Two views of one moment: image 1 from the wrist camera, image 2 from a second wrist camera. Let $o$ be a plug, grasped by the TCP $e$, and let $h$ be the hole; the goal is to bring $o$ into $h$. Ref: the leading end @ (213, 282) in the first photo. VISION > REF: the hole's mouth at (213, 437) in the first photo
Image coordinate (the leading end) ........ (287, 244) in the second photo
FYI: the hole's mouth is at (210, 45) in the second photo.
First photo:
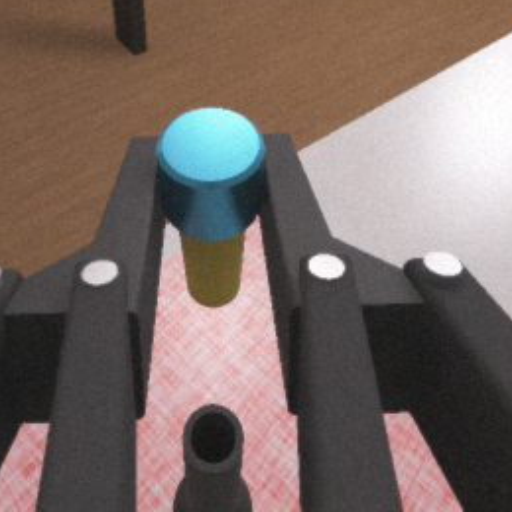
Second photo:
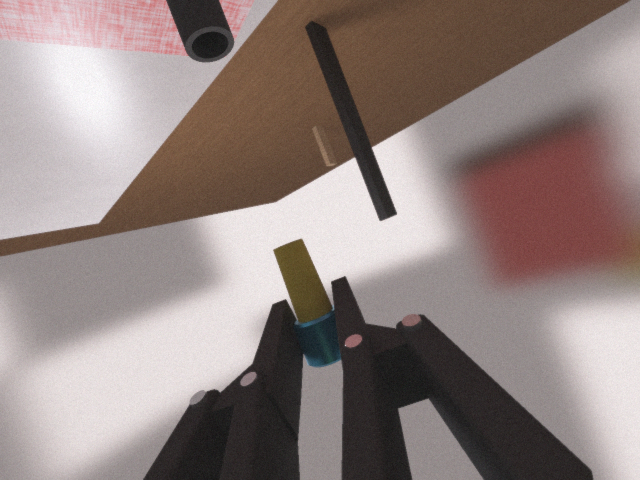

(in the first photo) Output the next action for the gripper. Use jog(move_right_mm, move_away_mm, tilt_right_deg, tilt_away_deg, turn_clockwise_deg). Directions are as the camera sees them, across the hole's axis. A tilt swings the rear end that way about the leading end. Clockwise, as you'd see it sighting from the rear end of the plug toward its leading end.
jog(0.1, 0.0, 1, 2, 0)
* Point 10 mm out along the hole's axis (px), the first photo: (213, 422)
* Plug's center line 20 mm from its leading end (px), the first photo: (212, 228)
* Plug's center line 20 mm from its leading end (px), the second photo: (307, 292)
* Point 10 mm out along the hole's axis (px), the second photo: (220, 70)
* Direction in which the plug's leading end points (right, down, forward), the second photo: [-0.37, -0.93, 0.03]
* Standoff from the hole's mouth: 81.0 mm
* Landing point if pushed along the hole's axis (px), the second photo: (210, 45)
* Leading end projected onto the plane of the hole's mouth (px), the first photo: (212, 437)
